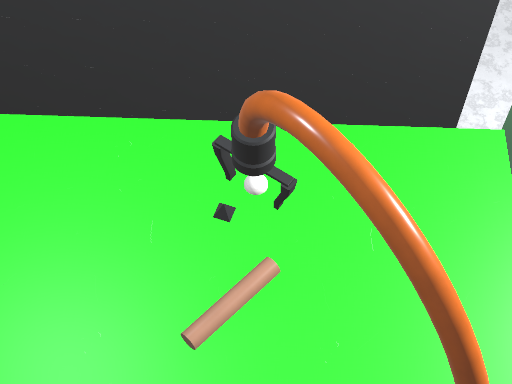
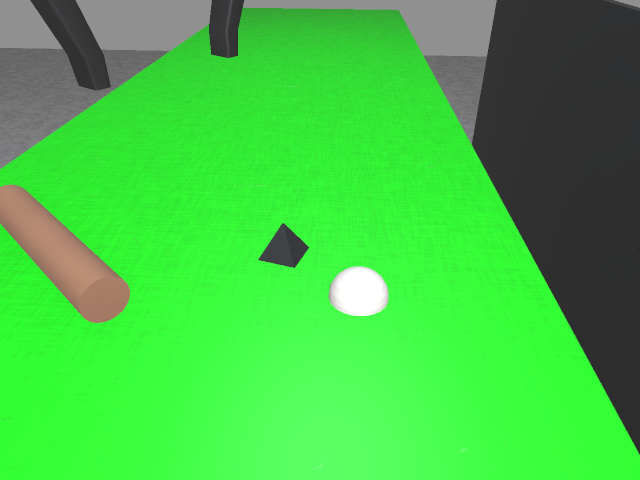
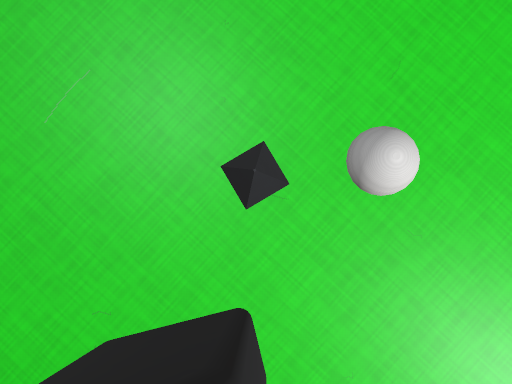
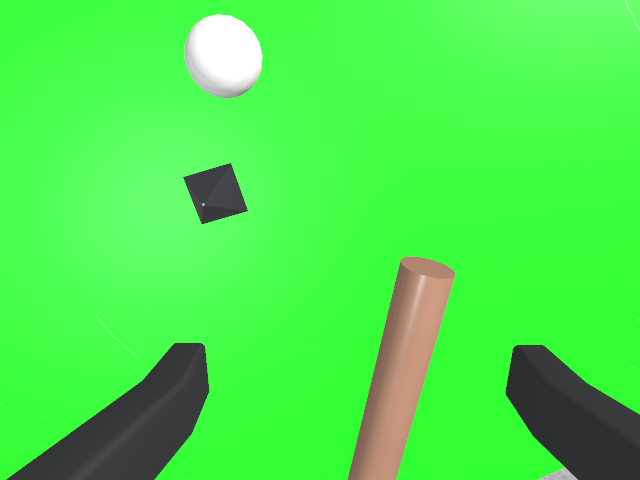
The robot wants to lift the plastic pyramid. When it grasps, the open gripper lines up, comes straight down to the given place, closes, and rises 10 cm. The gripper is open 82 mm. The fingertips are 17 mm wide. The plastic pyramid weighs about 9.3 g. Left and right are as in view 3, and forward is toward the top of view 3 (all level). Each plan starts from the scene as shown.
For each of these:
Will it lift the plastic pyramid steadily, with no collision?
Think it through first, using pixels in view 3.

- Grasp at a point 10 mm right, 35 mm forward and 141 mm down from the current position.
Open fingertips: (262, 180) and (298, 321)
Their height above the table: 20 mm
Way in: a finger hits the plastic pyramid at (253, 169).
Answer: No.

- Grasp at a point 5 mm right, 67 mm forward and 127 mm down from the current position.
Open fingertips: (254, 116) and (292, 267)
Their height above the table: 33 mm
Way in: clear.
Between the pads: nothing. They close 5 mm short of it.
Answer: No.
